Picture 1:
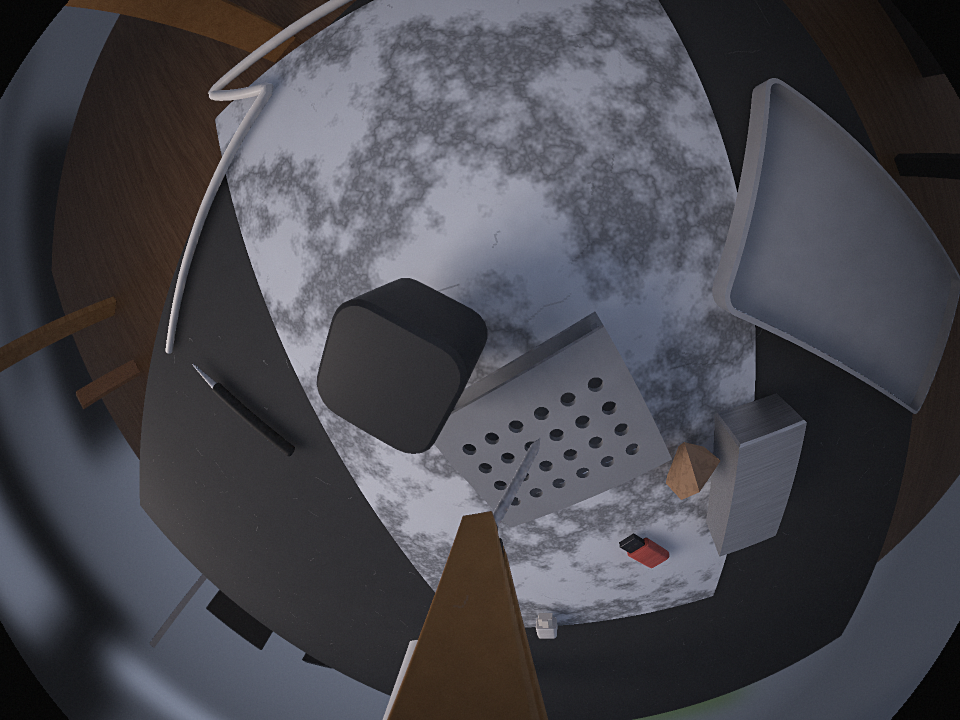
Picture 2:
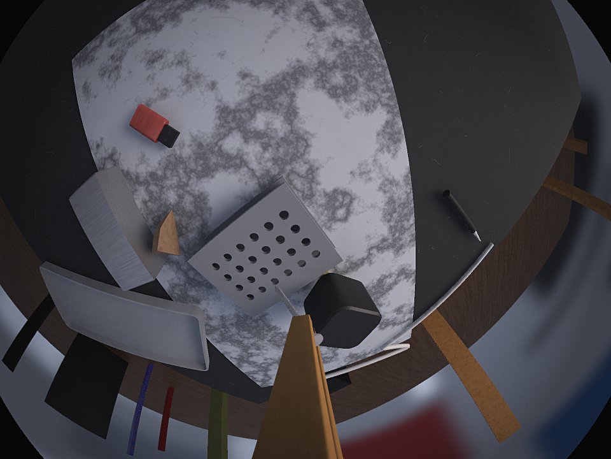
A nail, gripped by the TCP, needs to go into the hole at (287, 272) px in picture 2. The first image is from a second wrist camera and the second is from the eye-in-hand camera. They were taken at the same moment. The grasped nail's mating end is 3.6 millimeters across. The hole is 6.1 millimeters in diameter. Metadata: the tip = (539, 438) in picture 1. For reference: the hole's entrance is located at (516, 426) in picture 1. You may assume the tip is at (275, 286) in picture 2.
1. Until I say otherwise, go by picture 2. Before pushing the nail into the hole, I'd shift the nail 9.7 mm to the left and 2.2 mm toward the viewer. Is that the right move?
Not yet. That move goes the wrong way. Swing the nail's rear end 17.4 deg to the left and 7.6 deg away from the viewer, pivoting on its tip. Shift the nail 9.7 mm to the right and 2.2 mm toward the viewer. Then push it straight in.
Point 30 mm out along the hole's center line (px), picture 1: (508, 475)
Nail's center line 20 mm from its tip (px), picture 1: (519, 476)
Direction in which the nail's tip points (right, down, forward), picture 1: [0.45, -0.47, 0.76]
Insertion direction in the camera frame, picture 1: [0.17, -0.38, 0.91]
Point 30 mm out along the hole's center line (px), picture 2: (292, 302)
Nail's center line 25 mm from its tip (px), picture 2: (289, 306)
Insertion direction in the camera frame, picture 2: [-0.16, -0.42, 0.89]
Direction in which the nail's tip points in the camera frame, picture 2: [-0.45, -0.25, 0.86]
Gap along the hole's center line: 10.7 mm
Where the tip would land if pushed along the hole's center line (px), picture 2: (274, 276)
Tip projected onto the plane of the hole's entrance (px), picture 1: (540, 422)
